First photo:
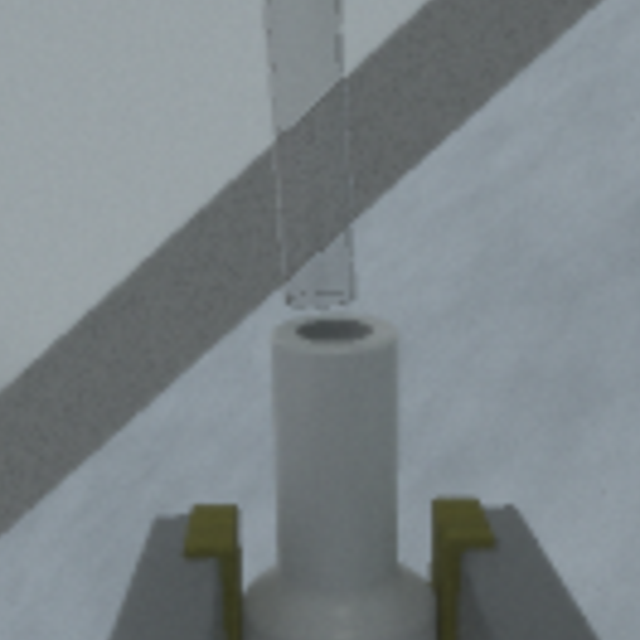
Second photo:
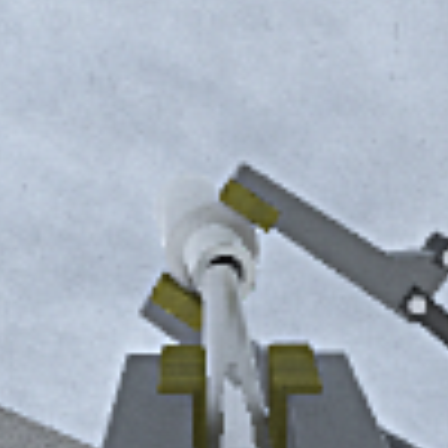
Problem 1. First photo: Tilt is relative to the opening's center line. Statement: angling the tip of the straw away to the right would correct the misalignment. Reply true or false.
false

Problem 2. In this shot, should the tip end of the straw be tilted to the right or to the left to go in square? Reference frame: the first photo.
It should be tilted to the left.

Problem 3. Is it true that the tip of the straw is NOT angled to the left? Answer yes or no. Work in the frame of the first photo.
yes

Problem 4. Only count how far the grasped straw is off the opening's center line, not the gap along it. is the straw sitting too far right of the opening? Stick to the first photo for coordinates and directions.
no
